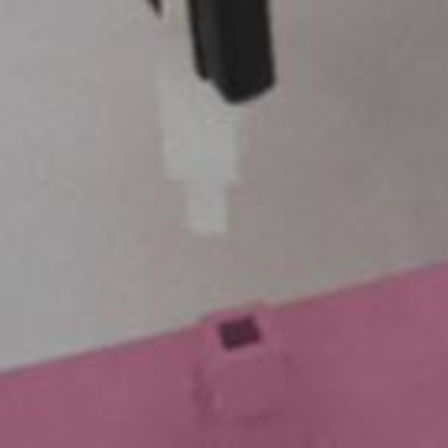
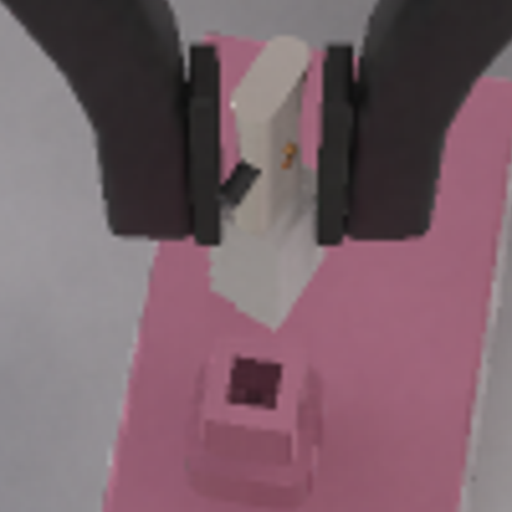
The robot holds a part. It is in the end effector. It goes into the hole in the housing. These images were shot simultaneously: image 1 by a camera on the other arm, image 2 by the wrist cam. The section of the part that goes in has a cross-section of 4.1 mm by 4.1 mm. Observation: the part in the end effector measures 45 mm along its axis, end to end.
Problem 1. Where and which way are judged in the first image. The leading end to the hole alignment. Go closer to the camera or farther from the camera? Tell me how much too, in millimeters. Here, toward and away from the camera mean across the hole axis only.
0.8 mm closer
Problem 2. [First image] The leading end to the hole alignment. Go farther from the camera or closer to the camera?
closer
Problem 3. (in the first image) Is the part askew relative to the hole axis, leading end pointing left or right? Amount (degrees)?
3 deg left
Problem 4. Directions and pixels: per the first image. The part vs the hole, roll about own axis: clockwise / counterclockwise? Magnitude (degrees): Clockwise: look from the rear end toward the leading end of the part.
Can't tell exactly from this view: probably between 42 deg clockwise and 14 deg clockwise. A closer look or another angle would help.
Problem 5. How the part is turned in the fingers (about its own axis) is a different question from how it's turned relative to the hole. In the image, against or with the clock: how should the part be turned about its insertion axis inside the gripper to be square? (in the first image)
against the clock
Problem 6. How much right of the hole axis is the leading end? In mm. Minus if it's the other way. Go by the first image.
-1.4
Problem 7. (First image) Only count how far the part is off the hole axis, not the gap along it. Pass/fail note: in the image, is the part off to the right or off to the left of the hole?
Off to the left
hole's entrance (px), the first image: (239,332)
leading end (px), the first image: (211,226)
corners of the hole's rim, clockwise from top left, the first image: (215,324), (253,314), (264,341), (225,351)
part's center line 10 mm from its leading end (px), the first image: (205,150)
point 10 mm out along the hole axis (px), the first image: (230,269)
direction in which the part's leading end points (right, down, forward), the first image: [-0.04, 0.85, 0.53]
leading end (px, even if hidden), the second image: (267,305)
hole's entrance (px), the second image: (254,383)
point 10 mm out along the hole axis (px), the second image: (254,342)
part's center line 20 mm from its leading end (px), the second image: (268,219)
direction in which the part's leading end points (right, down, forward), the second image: [-0.11, 0.23, 0.97]
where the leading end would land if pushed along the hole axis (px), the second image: (267,372)
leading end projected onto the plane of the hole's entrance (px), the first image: (226,329)
